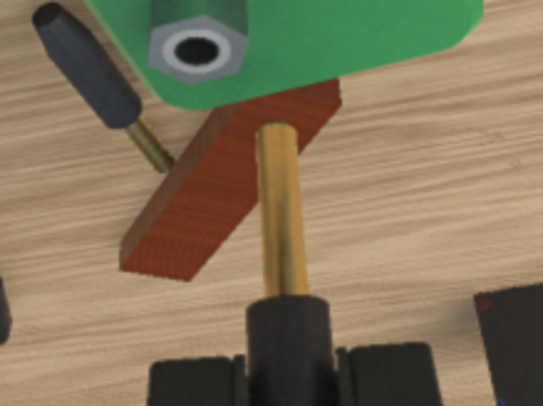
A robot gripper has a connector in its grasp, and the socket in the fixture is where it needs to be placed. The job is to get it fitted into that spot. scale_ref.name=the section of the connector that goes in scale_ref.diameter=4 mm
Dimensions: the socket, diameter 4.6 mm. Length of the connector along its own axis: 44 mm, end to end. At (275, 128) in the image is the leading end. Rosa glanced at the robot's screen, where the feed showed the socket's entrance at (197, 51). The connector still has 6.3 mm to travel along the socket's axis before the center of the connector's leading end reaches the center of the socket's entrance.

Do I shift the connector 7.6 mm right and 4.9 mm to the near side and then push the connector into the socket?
No. That move goes the wrong way. Swing the connector's tail end 7° to the near side, pivoting on its leading end. Shift the connector 7.6 mm left and 4.9 mm to the near side. Then push it straight in.
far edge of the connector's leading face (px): (275, 135)
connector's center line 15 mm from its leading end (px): (285, 275)
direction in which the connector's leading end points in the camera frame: [-0.06, -0.81, 0.58]
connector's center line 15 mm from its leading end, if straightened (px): (284, 266)
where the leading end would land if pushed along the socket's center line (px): (272, 78)
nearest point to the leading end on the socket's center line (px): (196, 101)
